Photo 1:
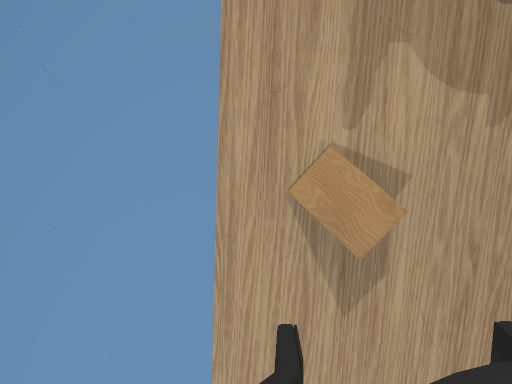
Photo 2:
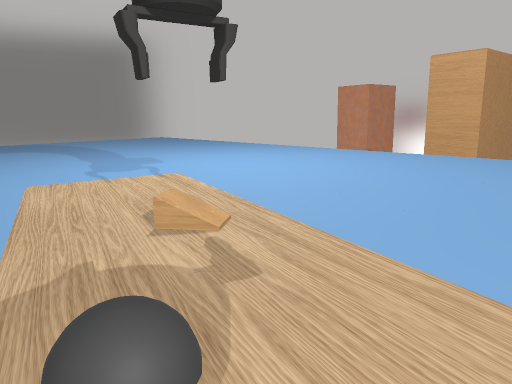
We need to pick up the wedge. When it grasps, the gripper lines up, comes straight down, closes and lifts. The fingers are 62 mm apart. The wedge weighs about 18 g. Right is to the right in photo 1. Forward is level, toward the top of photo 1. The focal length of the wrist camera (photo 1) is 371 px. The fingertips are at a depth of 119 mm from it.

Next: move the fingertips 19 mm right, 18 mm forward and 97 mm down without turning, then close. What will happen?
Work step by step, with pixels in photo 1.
Open fingertips: (312, 224) and (421, 222)
Their height above the table: 22 mm
Way in: clear.
The fingers overlap it by 4 mm from their tips.
They meet a corner or a slope.
That's too steep for friction to hold.
Answer: It slips out of the fingers as they lift.
